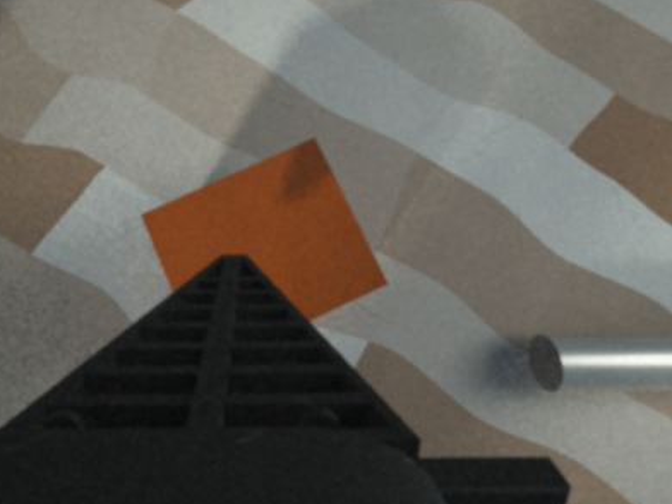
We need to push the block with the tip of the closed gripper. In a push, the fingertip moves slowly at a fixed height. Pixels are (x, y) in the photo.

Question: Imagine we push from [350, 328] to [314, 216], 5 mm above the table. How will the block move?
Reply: It slides, and turns counterclockwise by about 30° (seen from above).
